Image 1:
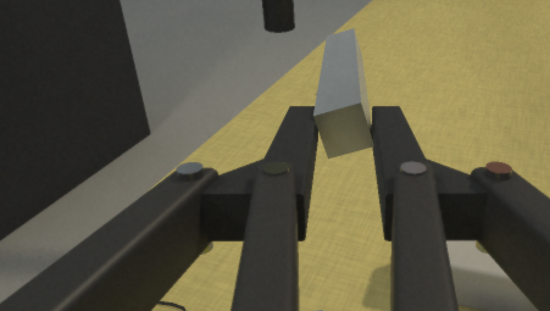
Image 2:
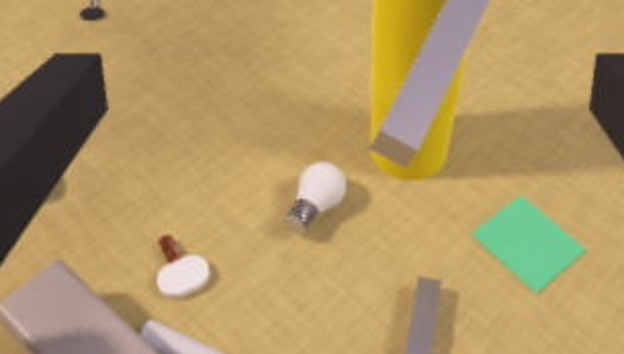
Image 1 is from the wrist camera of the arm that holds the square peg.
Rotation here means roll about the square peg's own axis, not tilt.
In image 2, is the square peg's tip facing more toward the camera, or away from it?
toward

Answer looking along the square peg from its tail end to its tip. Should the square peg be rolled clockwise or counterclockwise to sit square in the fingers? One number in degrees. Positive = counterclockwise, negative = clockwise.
-17

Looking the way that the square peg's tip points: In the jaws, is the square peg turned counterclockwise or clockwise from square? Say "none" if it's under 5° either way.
counterclockwise
